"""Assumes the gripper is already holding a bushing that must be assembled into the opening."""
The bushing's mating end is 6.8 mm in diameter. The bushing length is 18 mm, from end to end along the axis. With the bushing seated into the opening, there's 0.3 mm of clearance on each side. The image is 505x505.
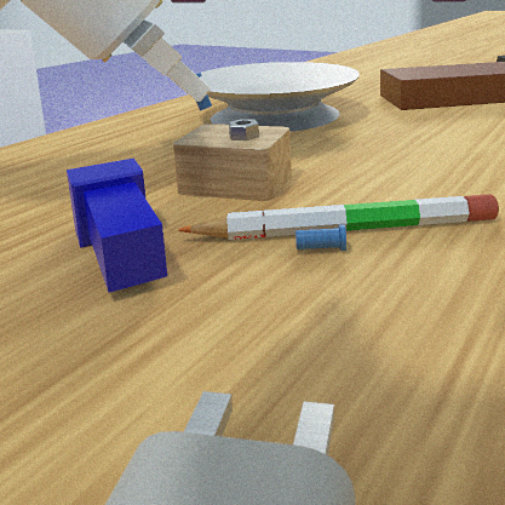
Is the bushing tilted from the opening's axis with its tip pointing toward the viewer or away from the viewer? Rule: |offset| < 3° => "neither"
toward

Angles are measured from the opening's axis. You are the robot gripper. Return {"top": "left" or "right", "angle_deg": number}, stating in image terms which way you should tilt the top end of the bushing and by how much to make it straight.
{"top": "right", "angle_deg": 18.6}

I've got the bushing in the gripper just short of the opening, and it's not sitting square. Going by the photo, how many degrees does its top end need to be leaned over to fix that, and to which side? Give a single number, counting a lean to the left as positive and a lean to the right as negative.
-18.6°

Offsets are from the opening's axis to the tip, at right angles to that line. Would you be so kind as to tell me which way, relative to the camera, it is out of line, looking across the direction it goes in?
Away from the camera

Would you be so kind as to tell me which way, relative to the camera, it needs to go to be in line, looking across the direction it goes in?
Toward the camera

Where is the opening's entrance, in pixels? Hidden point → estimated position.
[243, 122]

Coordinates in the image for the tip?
[206, 108]

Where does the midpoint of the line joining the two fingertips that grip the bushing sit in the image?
[201, 93]

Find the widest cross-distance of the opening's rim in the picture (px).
16

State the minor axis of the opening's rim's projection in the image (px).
4

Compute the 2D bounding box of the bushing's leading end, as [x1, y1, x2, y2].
[199, 105, 212, 110]

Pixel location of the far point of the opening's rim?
[242, 120]

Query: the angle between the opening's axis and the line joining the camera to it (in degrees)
75.2

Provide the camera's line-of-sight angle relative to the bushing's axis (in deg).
84.9

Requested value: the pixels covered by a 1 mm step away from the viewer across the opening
0.5

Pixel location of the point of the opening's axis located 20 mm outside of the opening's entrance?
[240, 81]

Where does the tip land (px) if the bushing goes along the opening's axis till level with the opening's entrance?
[206, 110]

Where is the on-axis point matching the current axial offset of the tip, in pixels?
[243, 119]
